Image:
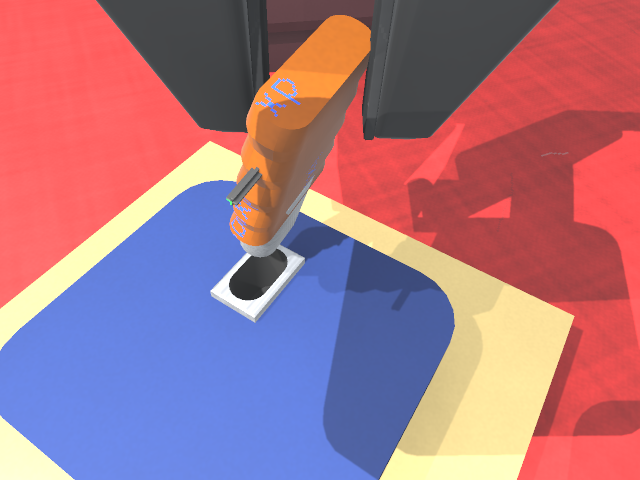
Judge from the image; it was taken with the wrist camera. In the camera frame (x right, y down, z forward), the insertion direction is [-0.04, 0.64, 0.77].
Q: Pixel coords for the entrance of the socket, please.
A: (258,272)
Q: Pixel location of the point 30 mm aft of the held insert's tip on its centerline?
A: (301,123)
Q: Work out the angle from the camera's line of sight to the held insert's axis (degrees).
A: 27.8 degrees
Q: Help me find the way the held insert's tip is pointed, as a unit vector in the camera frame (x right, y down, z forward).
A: [-0.23, 0.43, 0.87]
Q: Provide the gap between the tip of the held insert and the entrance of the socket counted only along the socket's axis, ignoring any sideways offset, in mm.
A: 7.5 mm
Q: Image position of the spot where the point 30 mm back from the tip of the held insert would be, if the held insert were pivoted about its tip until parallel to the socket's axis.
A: (258,80)
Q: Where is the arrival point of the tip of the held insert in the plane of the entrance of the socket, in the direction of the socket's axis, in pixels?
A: (269,254)
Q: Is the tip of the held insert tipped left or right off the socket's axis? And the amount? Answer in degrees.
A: Left, 9.5 degrees
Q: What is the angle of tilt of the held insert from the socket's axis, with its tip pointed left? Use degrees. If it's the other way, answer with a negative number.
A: 9.5
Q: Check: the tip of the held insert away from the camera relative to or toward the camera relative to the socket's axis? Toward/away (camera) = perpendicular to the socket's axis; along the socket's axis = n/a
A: Away
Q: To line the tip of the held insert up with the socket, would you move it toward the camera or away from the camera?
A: Toward
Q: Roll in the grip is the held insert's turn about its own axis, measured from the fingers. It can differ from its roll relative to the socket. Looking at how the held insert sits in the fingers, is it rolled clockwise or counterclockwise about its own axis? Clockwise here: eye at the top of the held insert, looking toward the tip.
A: Clockwise
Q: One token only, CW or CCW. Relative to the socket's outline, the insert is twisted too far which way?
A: CCW
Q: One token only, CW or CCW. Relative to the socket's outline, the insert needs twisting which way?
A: CW
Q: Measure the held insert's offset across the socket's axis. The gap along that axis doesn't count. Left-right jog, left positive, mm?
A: 2.3 mm
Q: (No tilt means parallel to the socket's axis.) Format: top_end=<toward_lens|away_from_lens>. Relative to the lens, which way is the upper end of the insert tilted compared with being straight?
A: top_end=toward_lens
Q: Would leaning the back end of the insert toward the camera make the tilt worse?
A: Yes
